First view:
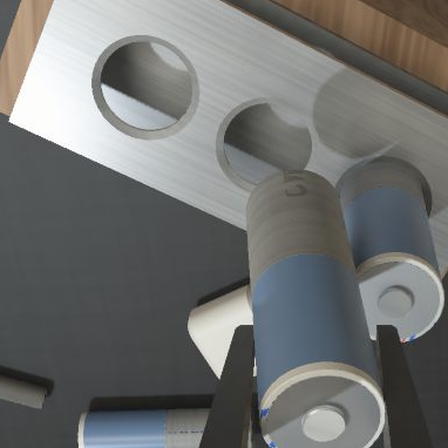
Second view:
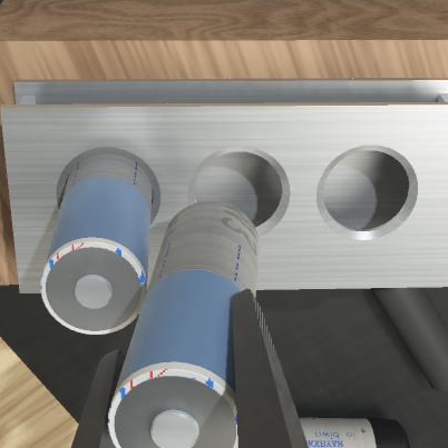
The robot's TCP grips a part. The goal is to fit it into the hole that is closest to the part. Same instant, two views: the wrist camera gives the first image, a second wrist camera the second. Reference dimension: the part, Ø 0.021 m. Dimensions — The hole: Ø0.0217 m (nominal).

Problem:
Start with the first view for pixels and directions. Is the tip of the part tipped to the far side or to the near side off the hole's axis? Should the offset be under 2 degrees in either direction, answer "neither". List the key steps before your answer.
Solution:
Tip at (293, 210)
50 mm back along its center line: (313, 347)
If it were straight, that would be at (288, 330)
The difference has a component of 15.9 px to the far side
At about 4.71 px/mm, that's 15.9 / 4.71 = 3.4 mm
Its rear end leans asin(3.4 / 50) = 4° that way, so its tip points to the near side
Answer: Near side
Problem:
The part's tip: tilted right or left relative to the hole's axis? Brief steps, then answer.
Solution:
Tip at (293, 210)
50 mm back along its center line: (313, 347)
If it were straight, that would be at (288, 330)
The difference has a component of 26.6 px right
At about 5.57 px/mm, that's 26.6 / 5.57 = 4.8 mm
Its rear end leans asin(4.8 / 50) = 6° that way, so its tip points left
Answer: Left
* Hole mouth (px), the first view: (267, 148)
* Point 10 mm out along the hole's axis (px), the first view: (265, 164)
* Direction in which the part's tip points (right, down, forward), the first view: [-0.10, -0.59, 0.80]
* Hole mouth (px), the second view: (238, 194)
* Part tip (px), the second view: (211, 245)
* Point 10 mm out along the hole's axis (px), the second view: (241, 211)
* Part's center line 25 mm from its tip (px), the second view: (201, 296)
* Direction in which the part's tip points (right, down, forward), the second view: [0.06, -0.44, 0.89]
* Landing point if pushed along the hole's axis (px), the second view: (208, 195)
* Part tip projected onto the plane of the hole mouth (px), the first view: (295, 161)
